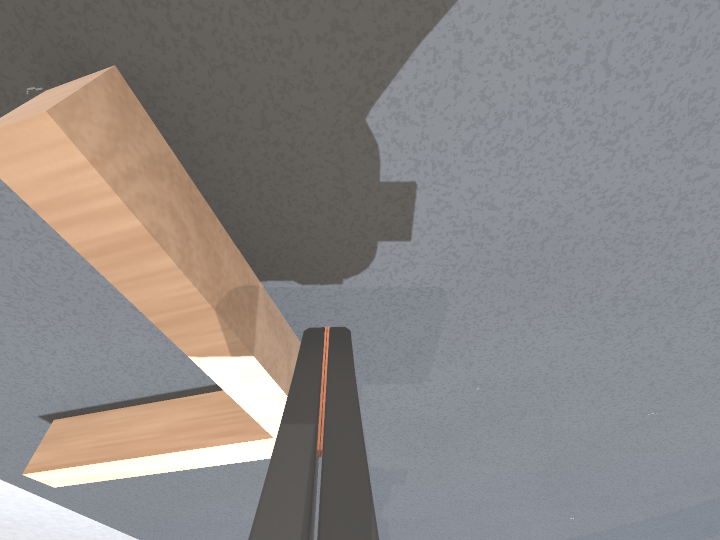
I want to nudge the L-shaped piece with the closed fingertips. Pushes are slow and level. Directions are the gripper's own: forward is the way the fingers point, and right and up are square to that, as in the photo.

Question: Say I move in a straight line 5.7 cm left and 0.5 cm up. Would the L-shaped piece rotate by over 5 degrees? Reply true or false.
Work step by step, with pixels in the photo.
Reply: The push goes from [327, 330] to [146, 324].
In the photo, it goes mostly left.
The center of mass is at [194, 386]. Projected to the push's height, it's at [190, 398].
The push's line passes above the center of mass.
Pushing left, above the center of mass, turns it counterclockwise.
Answer: true
